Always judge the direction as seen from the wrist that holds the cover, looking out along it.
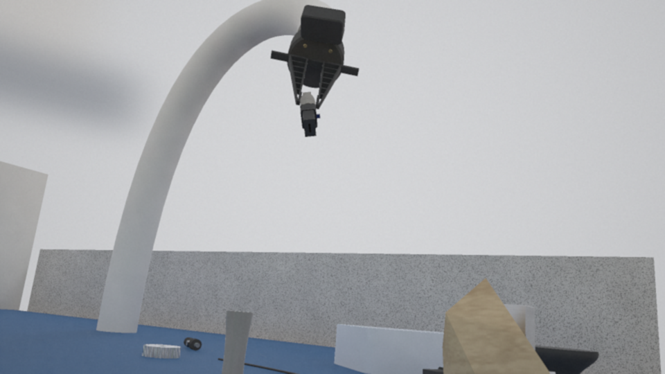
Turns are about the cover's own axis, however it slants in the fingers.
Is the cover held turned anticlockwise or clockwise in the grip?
Clockwise
